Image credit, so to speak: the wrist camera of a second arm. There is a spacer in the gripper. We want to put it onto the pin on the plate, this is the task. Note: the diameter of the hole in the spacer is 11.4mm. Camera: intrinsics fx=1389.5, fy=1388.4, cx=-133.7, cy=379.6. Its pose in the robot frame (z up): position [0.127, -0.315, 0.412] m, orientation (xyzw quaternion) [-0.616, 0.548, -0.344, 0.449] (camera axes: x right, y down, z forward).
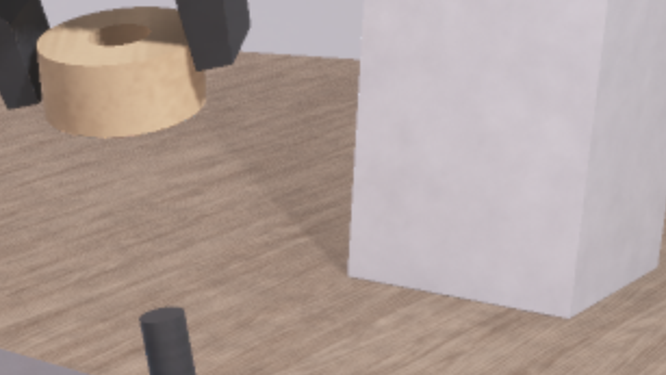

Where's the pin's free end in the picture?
[161, 314]
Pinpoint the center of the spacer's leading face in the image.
[124, 105]
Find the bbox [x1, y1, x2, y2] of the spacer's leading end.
[44, 75, 205, 138]
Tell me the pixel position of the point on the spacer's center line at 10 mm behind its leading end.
[120, 54]
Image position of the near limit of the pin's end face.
[163, 321]
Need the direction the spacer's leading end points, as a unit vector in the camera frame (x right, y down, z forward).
[0.17, 0.84, 0.52]
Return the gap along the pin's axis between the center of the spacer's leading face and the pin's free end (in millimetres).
44.3
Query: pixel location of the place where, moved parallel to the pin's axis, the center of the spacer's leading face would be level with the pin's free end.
[164, 325]
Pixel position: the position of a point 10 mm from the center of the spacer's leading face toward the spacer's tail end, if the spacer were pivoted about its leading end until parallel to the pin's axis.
[114, 53]
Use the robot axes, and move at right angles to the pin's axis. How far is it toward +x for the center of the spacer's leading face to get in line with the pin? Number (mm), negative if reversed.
6.9
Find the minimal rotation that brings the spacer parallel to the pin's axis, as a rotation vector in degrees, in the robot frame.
[-6, 12, -2]
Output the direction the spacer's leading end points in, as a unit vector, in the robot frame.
[0.20, -0.07, -0.98]
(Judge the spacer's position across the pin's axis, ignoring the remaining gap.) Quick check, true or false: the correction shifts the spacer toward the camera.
False
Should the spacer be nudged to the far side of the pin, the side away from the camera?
Yes
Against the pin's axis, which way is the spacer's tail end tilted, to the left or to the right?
Right
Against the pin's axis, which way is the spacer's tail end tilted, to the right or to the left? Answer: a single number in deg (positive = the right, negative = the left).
5
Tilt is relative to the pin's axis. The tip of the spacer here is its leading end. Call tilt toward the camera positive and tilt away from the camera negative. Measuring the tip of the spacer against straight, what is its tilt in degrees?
-13°
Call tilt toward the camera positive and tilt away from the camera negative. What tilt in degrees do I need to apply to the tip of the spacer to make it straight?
+13°
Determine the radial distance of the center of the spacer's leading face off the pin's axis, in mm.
6.9
